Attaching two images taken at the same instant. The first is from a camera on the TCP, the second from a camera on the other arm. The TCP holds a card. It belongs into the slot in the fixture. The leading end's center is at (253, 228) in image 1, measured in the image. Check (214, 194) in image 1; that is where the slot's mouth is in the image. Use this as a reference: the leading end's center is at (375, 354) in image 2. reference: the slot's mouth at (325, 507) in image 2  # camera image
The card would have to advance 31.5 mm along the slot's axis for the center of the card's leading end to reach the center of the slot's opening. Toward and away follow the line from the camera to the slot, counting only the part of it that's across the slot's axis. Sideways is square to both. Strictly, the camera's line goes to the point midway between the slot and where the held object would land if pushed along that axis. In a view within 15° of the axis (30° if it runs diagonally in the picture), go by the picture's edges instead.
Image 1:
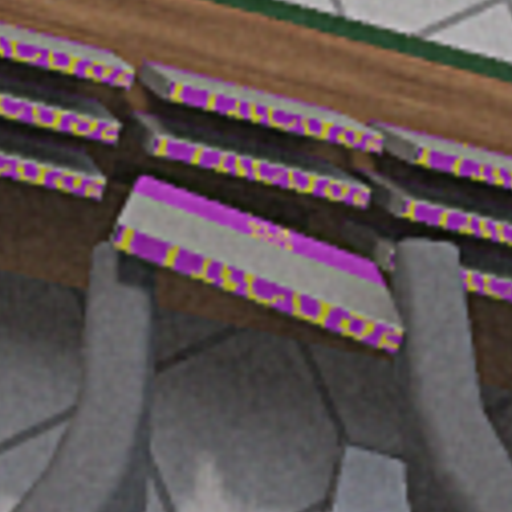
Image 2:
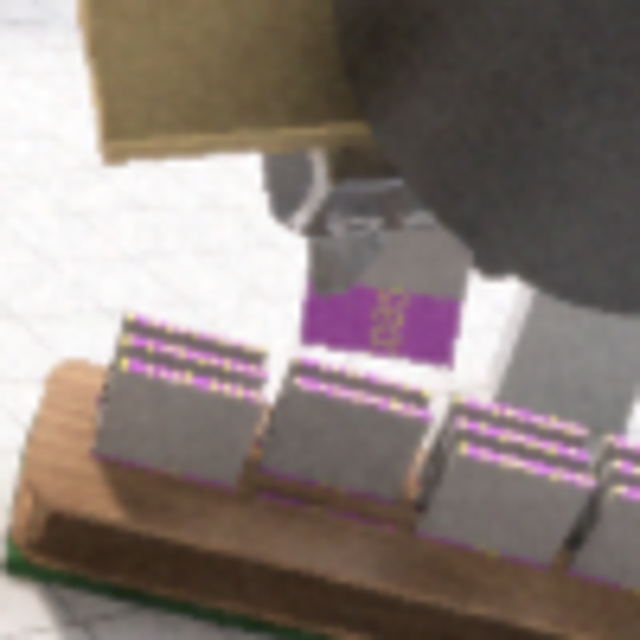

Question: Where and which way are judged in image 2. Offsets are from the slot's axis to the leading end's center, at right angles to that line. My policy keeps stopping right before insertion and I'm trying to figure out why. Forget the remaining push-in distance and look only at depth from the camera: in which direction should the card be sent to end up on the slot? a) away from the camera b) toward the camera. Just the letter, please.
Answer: b
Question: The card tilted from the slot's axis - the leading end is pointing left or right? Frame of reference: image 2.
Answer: right
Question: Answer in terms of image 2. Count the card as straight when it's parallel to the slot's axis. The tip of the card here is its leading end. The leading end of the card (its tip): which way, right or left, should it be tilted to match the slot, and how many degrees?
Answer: Left, 11°
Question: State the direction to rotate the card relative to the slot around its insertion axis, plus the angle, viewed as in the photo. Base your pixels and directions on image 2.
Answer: counterclockwise, 5°
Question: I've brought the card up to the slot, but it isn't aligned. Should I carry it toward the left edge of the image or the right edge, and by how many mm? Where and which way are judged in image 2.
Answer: The right edge, 2.7 mm
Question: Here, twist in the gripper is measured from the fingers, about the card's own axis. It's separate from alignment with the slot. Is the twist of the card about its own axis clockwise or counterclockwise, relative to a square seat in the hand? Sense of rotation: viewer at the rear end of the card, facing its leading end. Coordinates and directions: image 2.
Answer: clockwise
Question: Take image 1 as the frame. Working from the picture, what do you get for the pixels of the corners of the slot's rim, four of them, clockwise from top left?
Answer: (115, 158), (317, 209), (311, 230), (109, 180)
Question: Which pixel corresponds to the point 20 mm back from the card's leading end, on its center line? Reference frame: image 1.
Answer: (255, 262)
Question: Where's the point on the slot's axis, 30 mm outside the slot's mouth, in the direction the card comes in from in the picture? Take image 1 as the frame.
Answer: (269, 247)
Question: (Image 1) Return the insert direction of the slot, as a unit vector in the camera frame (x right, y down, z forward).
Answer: [-0.19, 0.04, 0.98]
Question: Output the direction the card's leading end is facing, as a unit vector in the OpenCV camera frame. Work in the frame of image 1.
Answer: [0.00, 0.09, 1.00]
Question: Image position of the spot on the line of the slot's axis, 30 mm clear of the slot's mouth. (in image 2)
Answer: (386, 372)
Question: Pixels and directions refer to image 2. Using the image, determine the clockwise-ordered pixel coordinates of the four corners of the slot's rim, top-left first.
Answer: (254, 483), (395, 518), (395, 530), (253, 495)
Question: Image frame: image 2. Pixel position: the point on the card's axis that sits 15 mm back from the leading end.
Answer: (387, 275)
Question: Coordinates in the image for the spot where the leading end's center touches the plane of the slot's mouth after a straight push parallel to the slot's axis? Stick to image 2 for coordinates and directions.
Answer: (312, 496)
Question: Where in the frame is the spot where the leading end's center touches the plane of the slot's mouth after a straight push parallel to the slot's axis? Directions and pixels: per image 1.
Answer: (199, 176)
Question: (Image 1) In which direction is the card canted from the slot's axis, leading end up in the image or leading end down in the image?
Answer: down
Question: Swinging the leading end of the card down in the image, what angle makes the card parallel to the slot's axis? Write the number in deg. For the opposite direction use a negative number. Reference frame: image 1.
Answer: -3
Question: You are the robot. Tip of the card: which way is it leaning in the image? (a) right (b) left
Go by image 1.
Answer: a
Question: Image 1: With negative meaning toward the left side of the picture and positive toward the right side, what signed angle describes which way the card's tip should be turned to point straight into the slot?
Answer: -11°
